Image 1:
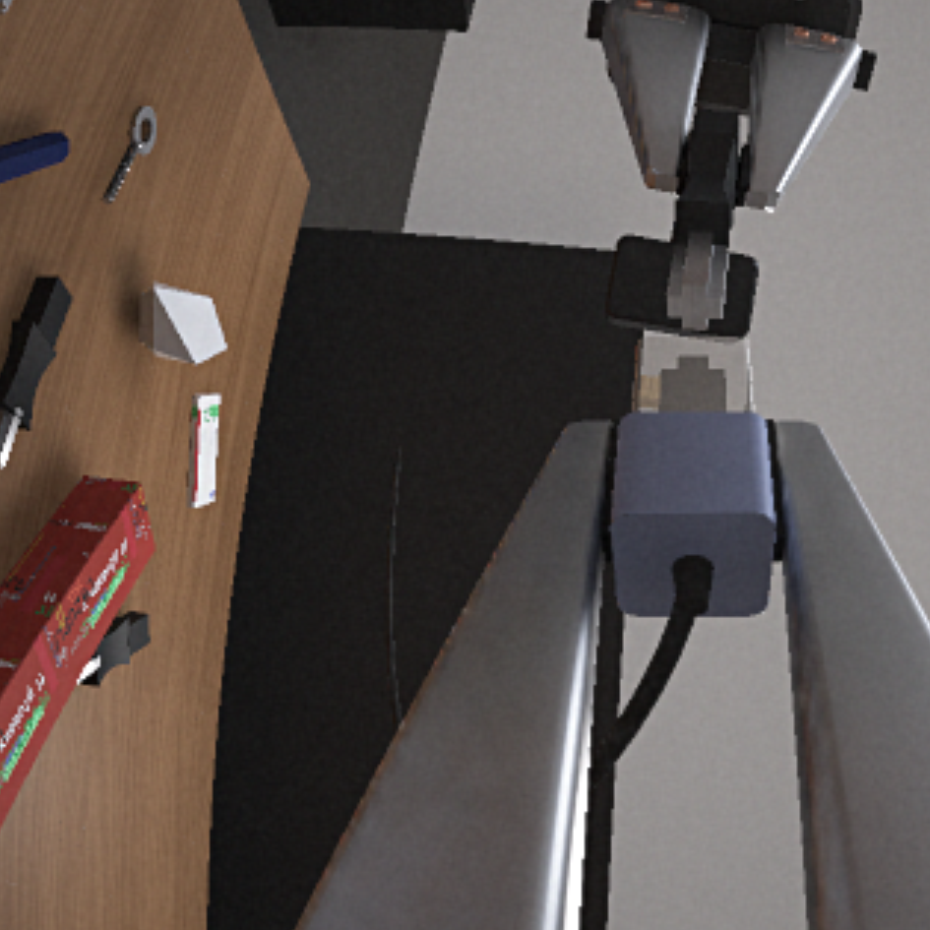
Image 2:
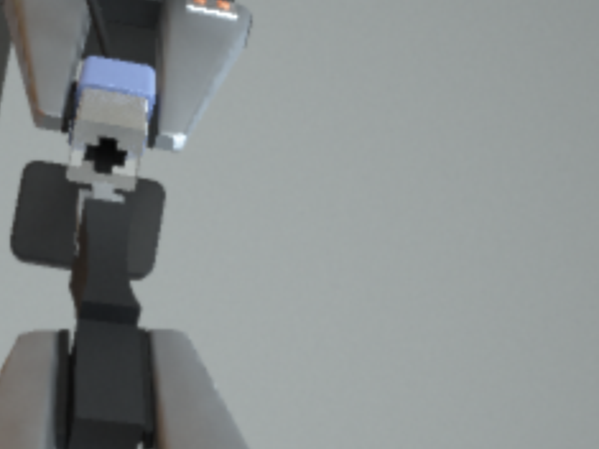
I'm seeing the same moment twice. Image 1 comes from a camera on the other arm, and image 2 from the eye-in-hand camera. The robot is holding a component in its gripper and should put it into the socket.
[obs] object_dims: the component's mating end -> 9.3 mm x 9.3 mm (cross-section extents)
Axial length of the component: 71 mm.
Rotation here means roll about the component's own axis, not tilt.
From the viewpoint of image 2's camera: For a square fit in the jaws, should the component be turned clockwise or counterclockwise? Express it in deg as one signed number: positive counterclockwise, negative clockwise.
10
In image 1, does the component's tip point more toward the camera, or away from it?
Toward
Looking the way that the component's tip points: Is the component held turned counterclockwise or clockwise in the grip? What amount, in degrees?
Clockwise, 10°
